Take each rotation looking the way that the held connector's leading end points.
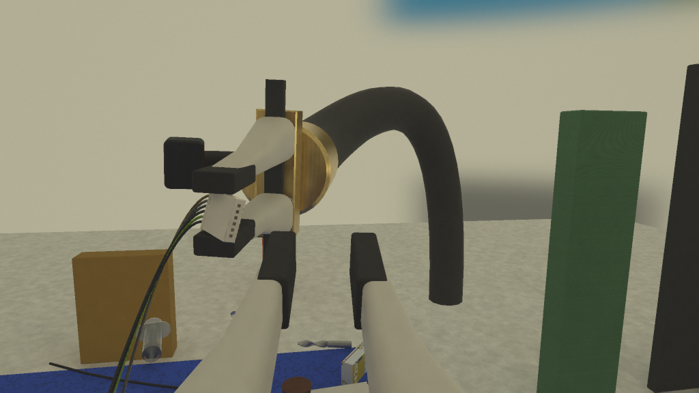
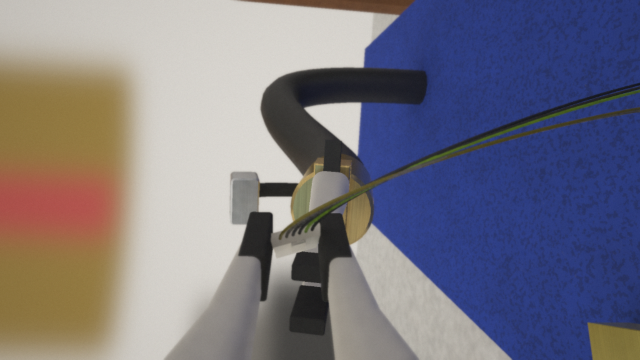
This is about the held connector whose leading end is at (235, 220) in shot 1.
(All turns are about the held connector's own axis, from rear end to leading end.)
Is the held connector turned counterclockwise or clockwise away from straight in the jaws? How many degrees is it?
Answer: 17 deg counterclockwise
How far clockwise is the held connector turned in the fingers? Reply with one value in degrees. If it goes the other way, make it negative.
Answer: -17
